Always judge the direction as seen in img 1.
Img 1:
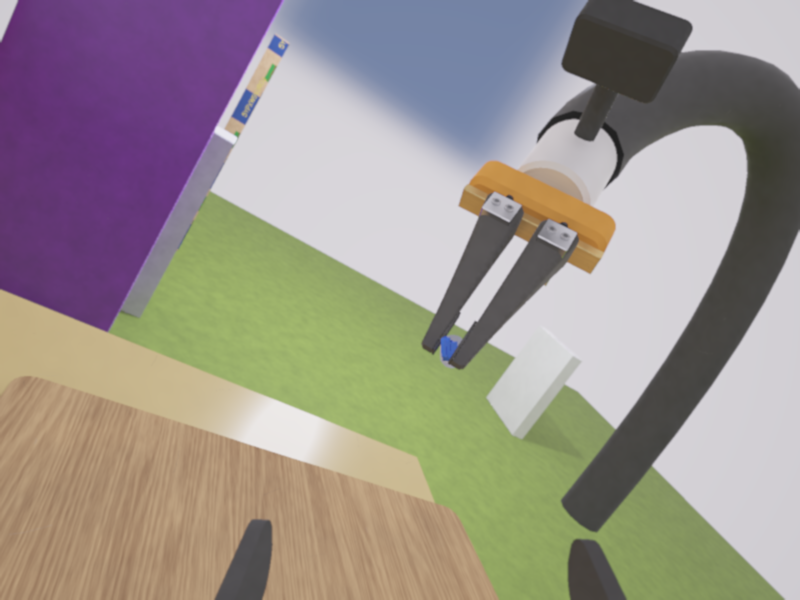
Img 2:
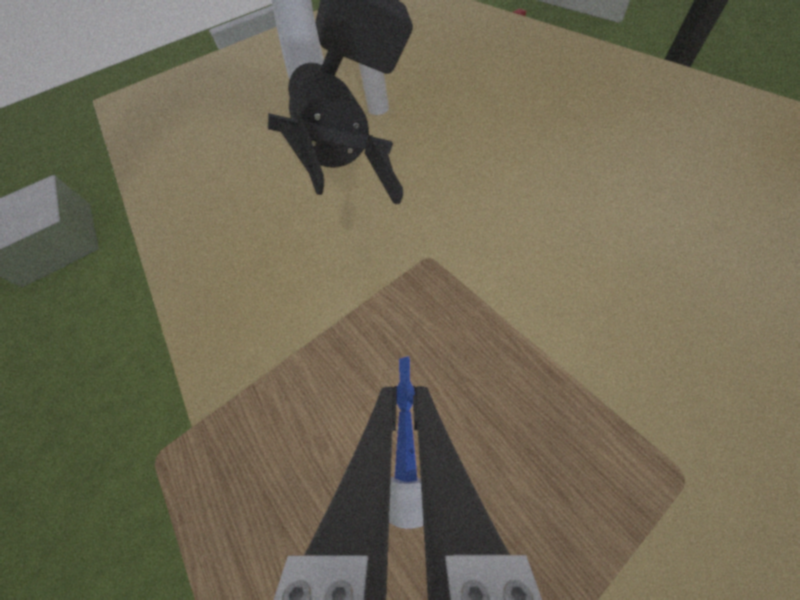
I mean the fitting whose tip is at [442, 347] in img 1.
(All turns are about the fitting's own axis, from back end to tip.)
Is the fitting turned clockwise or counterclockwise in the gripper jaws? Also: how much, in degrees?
Counterclockwise, 32°
